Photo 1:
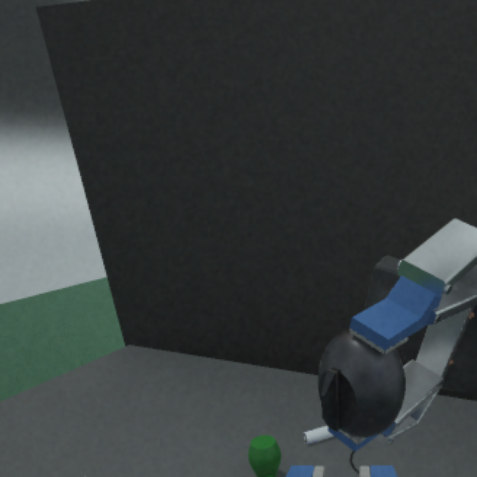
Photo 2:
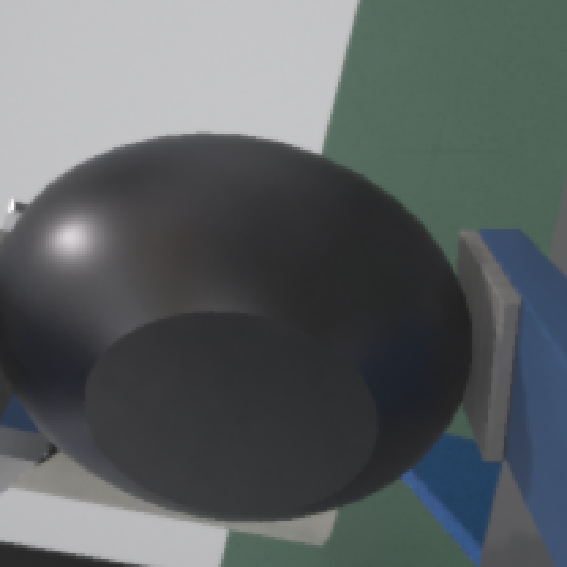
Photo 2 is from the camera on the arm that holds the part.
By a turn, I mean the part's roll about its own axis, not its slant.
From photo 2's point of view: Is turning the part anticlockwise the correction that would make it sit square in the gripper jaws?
yes
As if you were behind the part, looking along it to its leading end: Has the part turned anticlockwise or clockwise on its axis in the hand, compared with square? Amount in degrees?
clockwise, 15 degrees
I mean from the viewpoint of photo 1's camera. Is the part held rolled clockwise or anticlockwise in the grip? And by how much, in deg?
anticlockwise, 15 degrees
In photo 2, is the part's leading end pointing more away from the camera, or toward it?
away
